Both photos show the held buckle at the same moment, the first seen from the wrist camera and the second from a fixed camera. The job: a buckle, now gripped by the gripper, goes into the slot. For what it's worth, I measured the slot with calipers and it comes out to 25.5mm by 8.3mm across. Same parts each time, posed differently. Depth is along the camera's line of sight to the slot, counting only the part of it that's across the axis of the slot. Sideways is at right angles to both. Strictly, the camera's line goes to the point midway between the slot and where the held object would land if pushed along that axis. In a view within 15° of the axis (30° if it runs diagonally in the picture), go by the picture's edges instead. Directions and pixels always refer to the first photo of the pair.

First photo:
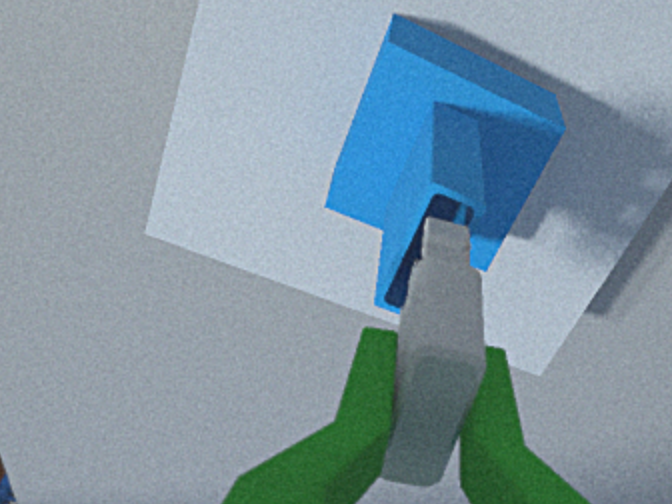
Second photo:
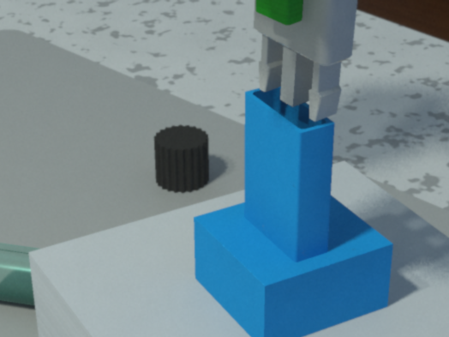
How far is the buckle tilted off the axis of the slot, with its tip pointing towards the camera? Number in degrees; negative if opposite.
3
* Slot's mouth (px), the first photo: [427, 257]
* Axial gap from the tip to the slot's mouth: 2.1 mm

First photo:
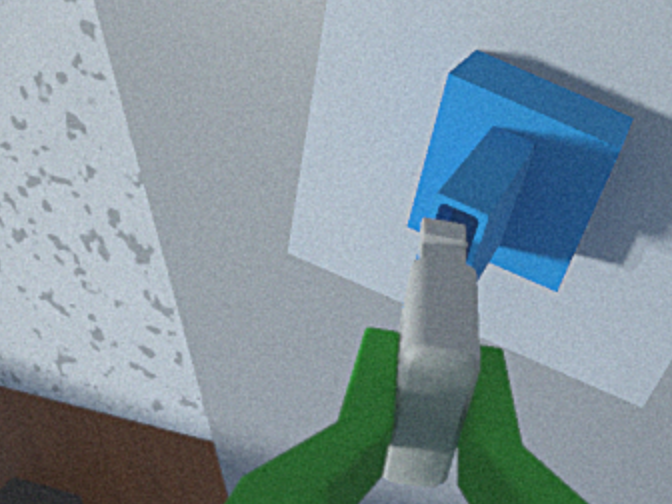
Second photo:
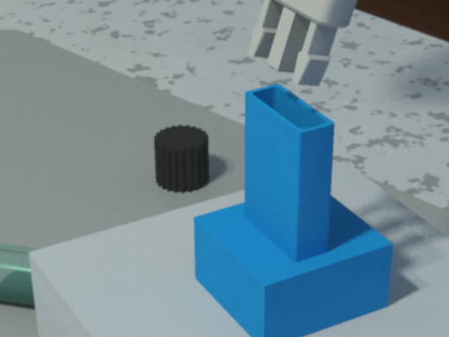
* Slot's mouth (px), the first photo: [442, 265]
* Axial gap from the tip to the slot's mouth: 9.4 mm

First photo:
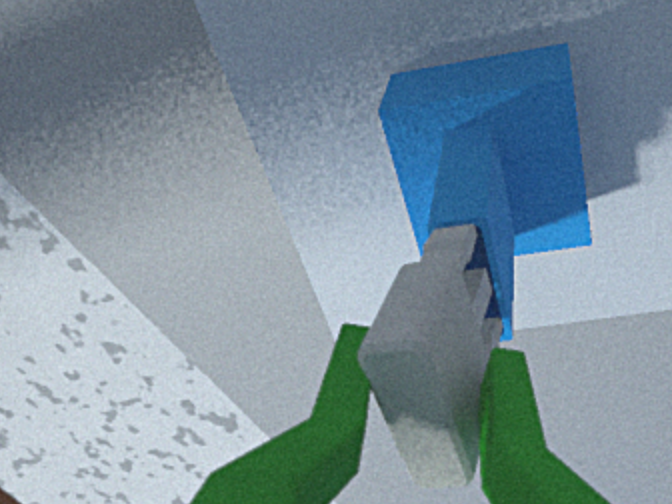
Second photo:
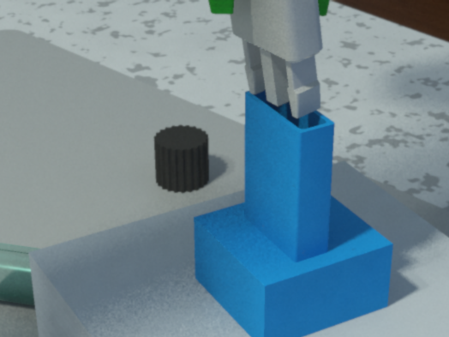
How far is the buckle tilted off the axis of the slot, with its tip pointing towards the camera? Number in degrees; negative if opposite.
-1
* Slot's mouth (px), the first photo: [472, 286]
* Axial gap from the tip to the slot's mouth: 1.3 mm

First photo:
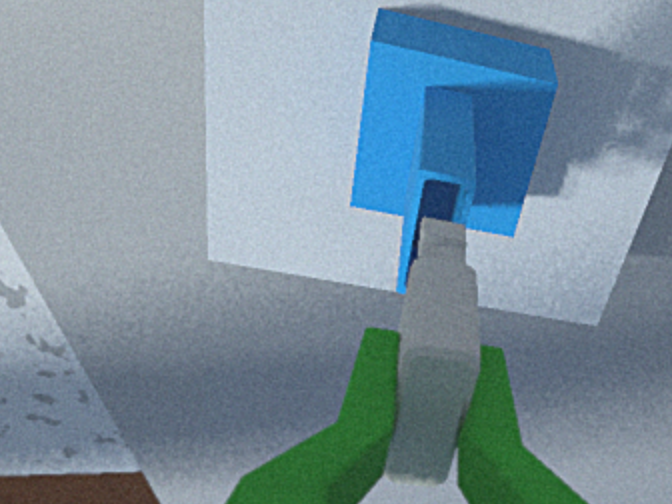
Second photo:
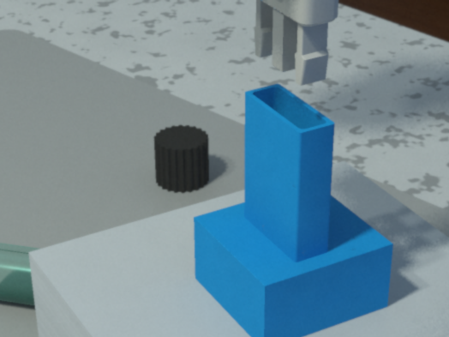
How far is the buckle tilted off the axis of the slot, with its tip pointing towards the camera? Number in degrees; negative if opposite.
0
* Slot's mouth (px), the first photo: [434, 239]
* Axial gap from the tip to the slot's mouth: 11.6 mm
